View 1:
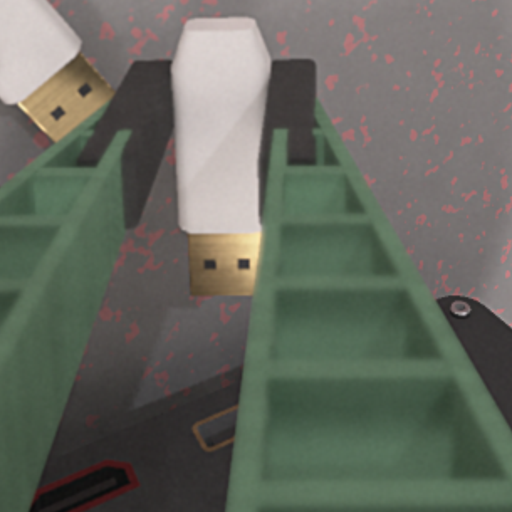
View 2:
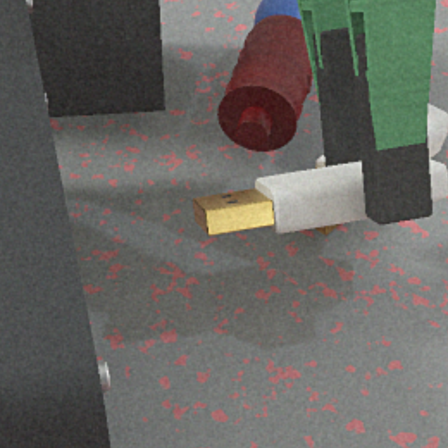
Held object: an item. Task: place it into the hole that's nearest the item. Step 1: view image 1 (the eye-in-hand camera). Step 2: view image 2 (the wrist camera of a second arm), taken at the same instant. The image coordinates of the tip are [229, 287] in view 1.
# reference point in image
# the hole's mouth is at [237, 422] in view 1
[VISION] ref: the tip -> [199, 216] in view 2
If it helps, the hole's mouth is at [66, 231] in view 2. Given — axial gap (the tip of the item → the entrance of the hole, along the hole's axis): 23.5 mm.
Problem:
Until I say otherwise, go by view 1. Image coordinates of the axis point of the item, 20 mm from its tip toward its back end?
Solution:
[225, 172]
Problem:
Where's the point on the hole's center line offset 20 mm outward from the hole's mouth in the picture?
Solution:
[234, 313]
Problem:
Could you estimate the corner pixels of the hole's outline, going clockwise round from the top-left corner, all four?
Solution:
[195, 427], [264, 397], [278, 417], [208, 448]
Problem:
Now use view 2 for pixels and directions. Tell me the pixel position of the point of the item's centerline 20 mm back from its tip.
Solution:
[308, 198]
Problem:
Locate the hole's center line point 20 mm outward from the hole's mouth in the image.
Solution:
[179, 212]
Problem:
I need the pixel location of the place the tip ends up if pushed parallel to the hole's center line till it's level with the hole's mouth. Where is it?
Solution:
[67, 239]
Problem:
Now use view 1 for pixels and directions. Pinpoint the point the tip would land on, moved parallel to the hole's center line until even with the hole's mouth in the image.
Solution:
[233, 414]
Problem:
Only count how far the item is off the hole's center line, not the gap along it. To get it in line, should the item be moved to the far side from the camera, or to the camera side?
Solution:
To the camera side, 1.7 mm.
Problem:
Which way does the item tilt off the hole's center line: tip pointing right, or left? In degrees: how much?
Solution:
0°
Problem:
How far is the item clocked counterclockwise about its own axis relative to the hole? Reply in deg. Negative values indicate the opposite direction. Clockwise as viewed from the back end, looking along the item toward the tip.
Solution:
-30
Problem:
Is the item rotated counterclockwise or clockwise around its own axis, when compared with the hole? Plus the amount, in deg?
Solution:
30° clockwise
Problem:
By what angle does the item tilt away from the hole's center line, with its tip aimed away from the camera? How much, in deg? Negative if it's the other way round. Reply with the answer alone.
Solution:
0
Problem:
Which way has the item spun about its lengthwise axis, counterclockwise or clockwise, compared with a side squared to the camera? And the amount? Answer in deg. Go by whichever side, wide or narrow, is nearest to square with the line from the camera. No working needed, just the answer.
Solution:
7° clockwise
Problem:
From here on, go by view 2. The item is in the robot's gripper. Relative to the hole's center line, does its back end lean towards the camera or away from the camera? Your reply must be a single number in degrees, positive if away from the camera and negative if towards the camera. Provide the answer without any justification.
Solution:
0
